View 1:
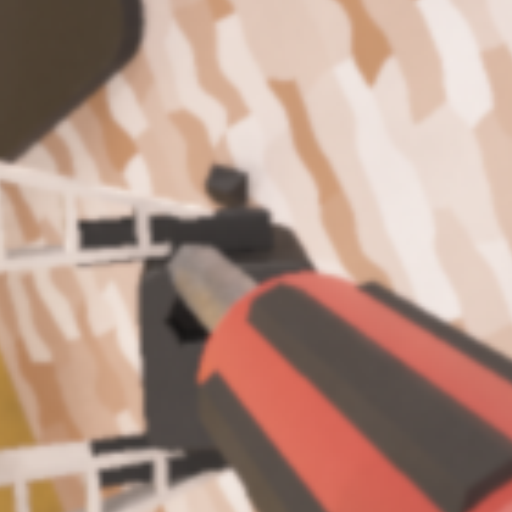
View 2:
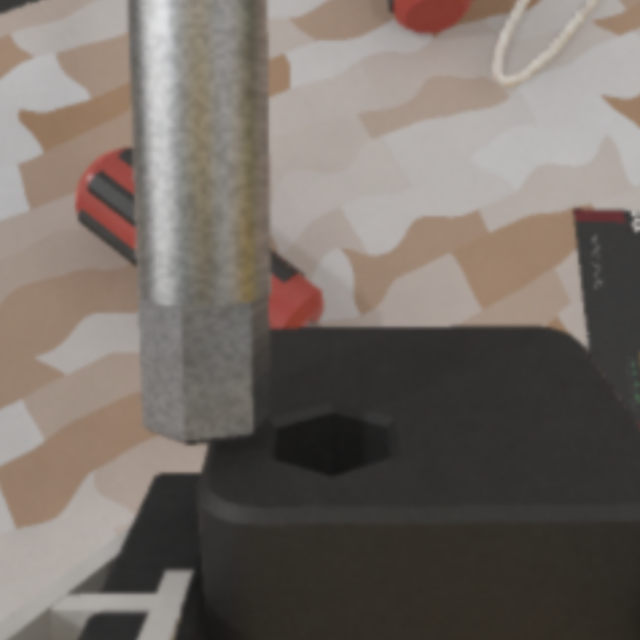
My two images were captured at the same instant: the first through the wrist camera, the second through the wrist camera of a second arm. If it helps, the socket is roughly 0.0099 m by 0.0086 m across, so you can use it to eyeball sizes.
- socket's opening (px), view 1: (196, 319)
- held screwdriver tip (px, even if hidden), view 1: (193, 268)
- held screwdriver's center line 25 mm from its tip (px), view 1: (222, 296)
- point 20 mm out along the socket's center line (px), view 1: (196, 347)
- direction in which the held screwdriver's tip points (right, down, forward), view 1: [-0.34, -0.15, 0.93]
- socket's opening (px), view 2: (331, 436)
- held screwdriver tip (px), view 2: (208, 426)
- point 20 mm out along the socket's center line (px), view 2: (329, 169)
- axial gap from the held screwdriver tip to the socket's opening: 1 mm
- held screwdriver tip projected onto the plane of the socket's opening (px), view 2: (208, 437)
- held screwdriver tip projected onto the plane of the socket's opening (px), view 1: (193, 267)
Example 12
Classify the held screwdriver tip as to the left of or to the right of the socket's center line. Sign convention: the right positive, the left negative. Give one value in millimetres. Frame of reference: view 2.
-9
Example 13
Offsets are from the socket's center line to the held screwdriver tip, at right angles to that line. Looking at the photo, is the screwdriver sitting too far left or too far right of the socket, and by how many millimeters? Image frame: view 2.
Too far left, 9 mm
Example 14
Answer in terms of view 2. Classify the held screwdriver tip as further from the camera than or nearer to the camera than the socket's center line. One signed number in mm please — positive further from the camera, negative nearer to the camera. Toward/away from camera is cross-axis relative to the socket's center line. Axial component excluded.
1
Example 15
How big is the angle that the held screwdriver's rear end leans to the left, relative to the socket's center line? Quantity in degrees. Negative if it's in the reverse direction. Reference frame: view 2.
-1
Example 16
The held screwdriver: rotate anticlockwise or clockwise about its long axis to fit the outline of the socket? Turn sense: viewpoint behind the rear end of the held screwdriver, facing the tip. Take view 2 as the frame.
anticlockwise
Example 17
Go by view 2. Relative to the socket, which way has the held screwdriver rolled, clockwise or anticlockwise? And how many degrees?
clockwise, 12°
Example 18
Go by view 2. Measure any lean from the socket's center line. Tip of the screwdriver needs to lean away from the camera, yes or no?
Yes
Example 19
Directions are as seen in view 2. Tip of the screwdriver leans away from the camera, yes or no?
No
